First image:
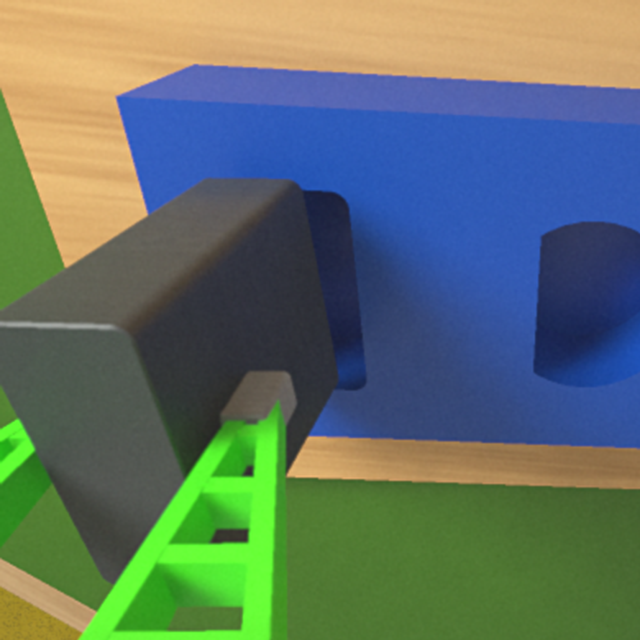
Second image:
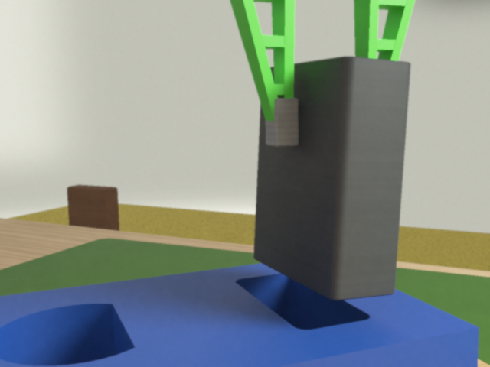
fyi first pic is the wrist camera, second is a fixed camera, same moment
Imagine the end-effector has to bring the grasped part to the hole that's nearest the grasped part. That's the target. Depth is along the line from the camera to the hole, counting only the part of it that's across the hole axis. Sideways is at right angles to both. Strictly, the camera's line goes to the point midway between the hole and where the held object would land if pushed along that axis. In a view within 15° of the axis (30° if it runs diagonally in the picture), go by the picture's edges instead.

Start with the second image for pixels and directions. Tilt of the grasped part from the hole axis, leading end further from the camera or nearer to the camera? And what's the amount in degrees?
2 degrees nearer
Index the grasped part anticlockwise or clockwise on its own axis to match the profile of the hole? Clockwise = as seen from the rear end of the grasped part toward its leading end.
Clockwise
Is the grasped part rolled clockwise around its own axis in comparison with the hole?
No
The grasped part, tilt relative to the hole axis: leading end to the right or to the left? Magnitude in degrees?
3 degrees left
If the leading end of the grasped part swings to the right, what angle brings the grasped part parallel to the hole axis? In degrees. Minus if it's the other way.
3
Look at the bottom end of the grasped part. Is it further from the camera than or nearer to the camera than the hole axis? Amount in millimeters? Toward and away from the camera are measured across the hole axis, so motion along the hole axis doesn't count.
3.3 mm nearer
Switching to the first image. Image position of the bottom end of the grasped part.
[275, 290]
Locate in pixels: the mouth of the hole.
[308, 298]
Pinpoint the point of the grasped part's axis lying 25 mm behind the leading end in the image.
[230, 342]
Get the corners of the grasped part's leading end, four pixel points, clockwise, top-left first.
[196, 176], [300, 178], [341, 386], [254, 383]
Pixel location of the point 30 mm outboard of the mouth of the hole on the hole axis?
[272, 359]
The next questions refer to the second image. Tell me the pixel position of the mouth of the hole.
[296, 297]
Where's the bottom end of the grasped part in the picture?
[317, 274]
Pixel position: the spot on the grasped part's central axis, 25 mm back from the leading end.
[321, 198]
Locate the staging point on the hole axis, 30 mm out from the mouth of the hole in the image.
[295, 208]
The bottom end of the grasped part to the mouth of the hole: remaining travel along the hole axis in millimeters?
8.9 mm
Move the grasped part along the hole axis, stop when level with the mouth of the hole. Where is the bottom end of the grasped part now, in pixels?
[317, 300]
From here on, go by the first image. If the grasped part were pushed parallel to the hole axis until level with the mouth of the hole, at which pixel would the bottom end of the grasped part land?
[286, 275]
